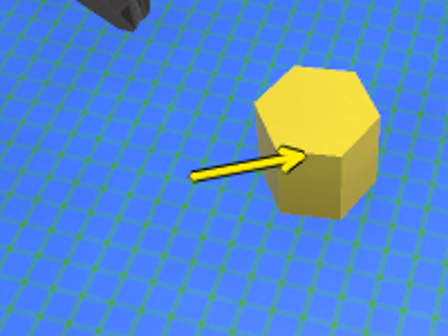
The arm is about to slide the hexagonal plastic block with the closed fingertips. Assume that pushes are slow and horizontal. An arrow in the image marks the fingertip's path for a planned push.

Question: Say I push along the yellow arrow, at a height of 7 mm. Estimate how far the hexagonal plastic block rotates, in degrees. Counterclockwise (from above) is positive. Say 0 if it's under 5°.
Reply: -25
